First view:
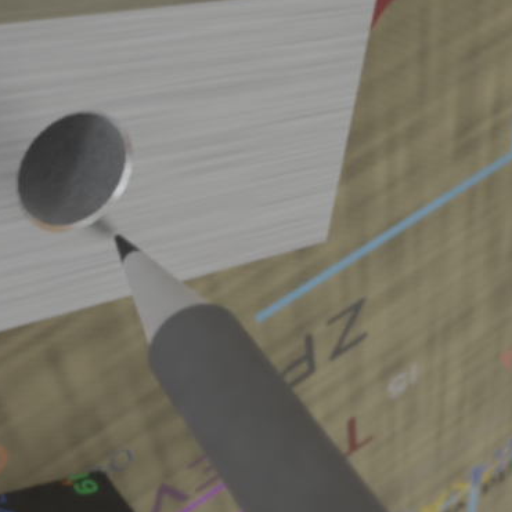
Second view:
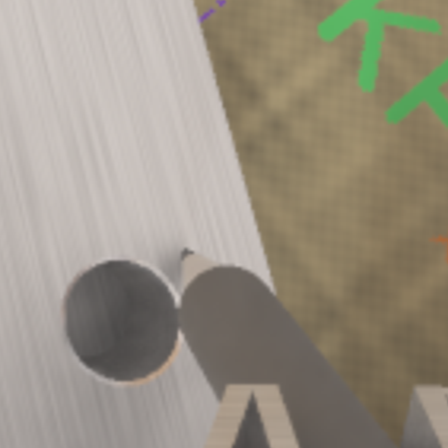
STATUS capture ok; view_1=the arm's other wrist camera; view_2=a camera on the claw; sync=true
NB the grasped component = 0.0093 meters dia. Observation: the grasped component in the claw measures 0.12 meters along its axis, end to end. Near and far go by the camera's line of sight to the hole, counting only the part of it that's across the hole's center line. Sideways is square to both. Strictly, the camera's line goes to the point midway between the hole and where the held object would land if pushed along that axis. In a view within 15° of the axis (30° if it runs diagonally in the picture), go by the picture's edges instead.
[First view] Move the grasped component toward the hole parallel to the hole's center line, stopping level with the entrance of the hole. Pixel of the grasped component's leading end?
(114, 235)
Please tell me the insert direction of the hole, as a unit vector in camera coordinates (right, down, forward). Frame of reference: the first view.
[-0.64, -0.54, 0.55]
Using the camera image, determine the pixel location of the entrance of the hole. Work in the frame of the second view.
(122, 320)
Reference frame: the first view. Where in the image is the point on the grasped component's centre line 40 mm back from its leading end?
(278, 463)
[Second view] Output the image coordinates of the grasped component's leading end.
(185, 252)
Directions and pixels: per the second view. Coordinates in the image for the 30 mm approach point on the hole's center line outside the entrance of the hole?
(168, 335)
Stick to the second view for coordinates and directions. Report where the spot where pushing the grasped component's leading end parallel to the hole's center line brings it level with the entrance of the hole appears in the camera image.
(184, 252)
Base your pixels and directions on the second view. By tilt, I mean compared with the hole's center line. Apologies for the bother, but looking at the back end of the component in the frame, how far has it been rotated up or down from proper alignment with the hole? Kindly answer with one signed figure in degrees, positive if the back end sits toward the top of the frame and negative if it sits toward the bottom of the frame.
-15°
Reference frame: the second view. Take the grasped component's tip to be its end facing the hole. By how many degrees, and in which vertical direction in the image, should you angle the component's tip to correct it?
15° down
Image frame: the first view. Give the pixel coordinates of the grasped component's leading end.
(118, 238)
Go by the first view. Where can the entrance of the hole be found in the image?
(76, 172)
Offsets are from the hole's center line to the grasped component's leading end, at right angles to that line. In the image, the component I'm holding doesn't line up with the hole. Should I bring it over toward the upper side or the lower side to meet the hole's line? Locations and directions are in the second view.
lower
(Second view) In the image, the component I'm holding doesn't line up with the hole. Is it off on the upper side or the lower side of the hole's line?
upper
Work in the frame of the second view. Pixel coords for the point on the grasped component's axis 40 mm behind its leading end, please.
(274, 384)
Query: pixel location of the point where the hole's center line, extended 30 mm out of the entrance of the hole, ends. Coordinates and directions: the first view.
(263, 329)
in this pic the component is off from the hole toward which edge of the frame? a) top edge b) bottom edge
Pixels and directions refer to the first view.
b
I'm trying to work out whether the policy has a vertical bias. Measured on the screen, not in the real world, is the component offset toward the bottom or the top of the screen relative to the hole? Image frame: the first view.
Bottom
